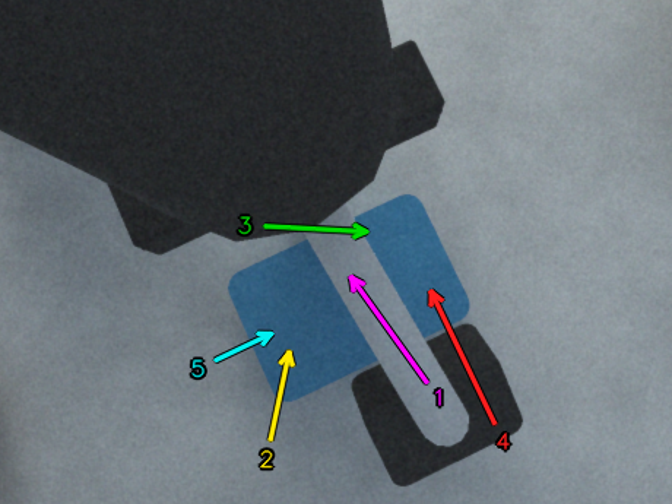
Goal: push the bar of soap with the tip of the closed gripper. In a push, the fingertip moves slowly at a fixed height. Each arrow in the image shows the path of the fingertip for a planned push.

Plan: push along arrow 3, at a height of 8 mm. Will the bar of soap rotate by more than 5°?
Yes.

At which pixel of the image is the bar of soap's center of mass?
[349, 297]

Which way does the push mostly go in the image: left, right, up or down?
right

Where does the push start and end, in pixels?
From [265, 226] to [366, 231]
